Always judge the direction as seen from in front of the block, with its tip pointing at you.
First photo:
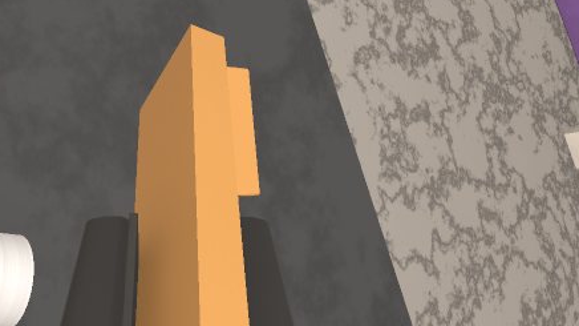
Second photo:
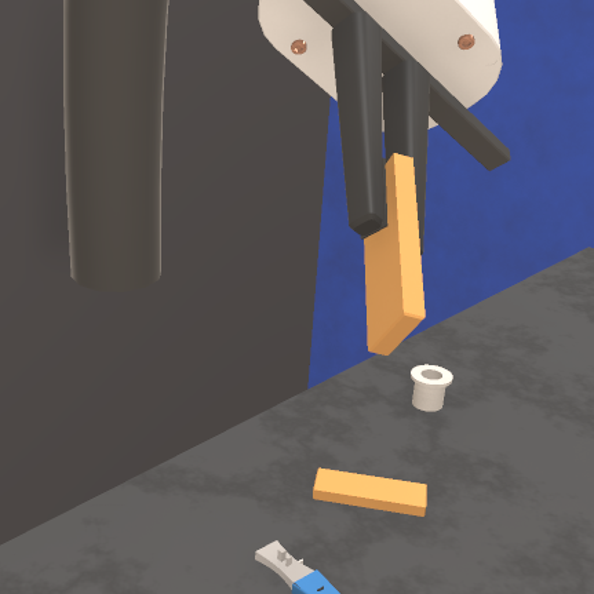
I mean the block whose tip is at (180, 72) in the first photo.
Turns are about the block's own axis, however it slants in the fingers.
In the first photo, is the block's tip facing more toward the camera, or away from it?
Away

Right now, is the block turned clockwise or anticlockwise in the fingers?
Anticlockwise
